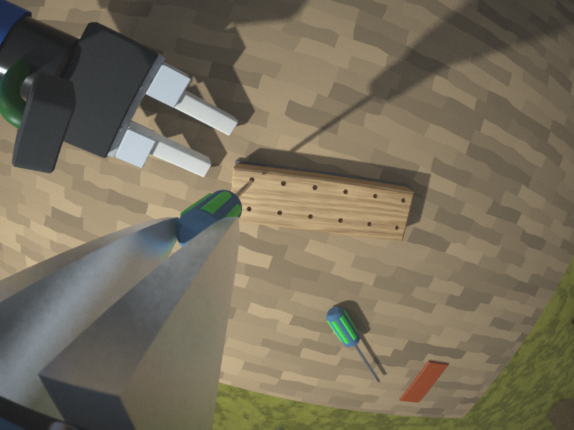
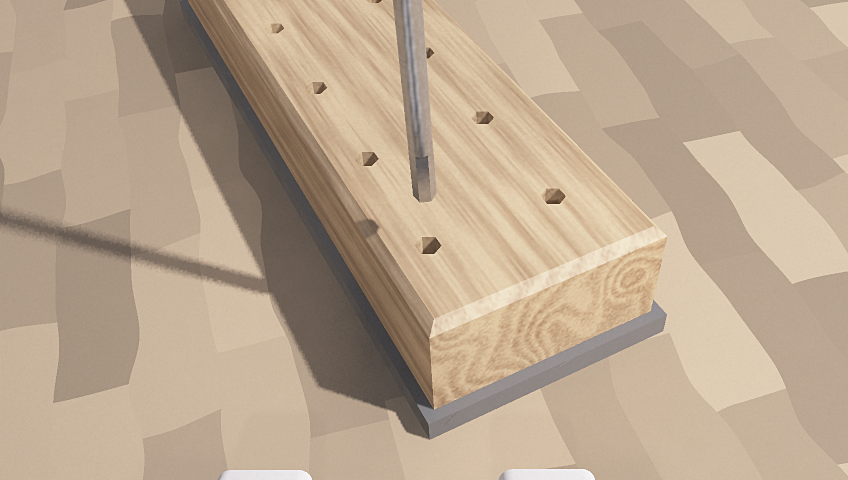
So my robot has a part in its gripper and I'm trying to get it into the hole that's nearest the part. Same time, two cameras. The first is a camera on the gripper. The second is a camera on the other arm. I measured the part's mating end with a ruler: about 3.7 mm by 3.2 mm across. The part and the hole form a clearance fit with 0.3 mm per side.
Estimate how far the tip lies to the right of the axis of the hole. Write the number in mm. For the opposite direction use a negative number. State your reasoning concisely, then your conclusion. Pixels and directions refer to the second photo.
Tip at (424, 195), hole at (428, 245)
Gap along the axis ≈ 10.9 mm
Pushed straight in, it lands at (427, 244)
Its miss has a component of 0.2 px to the left
Scale that way ≈ 6.13 px/mm
Offset = 0.2 / 6.13 = 0.0 mm
Final answer: 0.0

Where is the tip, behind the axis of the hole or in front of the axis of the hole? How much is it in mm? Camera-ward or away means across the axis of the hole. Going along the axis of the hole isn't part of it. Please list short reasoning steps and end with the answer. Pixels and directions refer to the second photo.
The second photo: tip at (424, 195), hole at (428, 245)
The first photo: tip at (250, 182), hole at (252, 179)
Let g be the gap along the axis, d the offset away from the second photo's camera, and s the offset to the right in the second photo
s ≈ 0.0 mm
In the second photo it looks 7.7 mm out along the axis: 0.69 g + 0.73 d = 7.7
In the first photo it looks 0.3 mm across the axis (right is positive): 1.0 d + 0.02 s = 0.3
Solving: g = 10.8 mm, d = 0.3 mm
Final answer: Behind, 0.3 mm

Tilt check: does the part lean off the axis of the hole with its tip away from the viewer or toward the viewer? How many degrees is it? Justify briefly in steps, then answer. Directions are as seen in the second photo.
Tip at (424, 195)
30 mm back along its center line: (410, 35)
If it were straight, that would be at (414, 26)
The difference has a component of 8.0 px toward the viewer
At about 4.32 px/mm, that's 8.0 / 4.32 = 1.9 mm
Its rear end leans asin(1.9 / 30) = 4° that way, so its tip points away from the viewer
Final answer: Away, 4 degrees

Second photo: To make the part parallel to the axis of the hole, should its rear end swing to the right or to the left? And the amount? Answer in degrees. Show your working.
Tip at (424, 195)
30 mm back along its center line: (410, 35)
If it were straight, that would be at (414, 26)
The difference has a component of 4.6 px to the left
At about 7.77 px/mm, that's 4.6 / 7.77 = 0.6 mm
Its rear end leans asin(0.6 / 30) = 1° that way, so its tip points to the right
Final answer: Right, 1 degree

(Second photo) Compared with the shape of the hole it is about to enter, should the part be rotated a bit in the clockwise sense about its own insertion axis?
Yes

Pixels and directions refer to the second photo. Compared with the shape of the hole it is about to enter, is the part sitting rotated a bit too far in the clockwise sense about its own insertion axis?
No
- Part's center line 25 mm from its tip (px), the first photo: (244, 188)
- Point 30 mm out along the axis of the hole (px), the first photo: (246, 188)
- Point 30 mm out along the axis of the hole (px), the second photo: (419, 96)
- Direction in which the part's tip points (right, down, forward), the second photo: [0.06, 0.64, 0.76]
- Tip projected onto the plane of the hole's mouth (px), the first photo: (252, 179)

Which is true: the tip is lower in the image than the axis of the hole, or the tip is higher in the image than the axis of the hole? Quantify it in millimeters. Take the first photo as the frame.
Lower, 0.1 mm

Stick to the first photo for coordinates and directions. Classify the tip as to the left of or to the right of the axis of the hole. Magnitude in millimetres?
Right, 0.2 mm
